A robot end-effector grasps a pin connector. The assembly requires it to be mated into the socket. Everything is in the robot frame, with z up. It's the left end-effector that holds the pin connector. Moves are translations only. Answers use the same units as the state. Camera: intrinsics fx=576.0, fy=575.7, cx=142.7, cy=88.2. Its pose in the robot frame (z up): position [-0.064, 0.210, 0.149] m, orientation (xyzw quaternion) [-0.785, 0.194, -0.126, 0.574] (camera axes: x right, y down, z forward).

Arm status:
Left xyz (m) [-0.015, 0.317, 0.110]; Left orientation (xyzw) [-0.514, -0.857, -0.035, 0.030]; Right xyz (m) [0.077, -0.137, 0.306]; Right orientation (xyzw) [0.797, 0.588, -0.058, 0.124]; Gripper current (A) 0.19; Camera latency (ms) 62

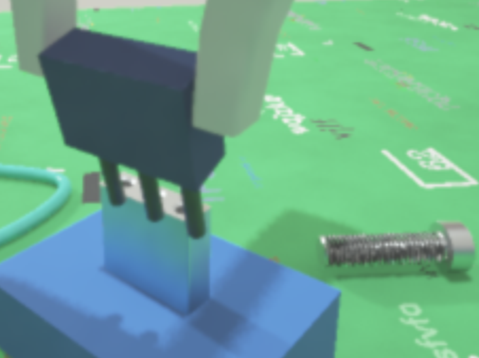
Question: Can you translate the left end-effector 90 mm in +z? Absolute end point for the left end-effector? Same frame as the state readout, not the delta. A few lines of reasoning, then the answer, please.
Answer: Now at [-0.015, 0.317, 0.110]
Move by [0.000, 0.000, 0.090]
x: -0.015 + 0.000 = -0.015
y: 0.317 + 0.000 = 0.317
z: 0.110 + 0.090 = 0.200
Answer: [-0.015, 0.317, 0.200]
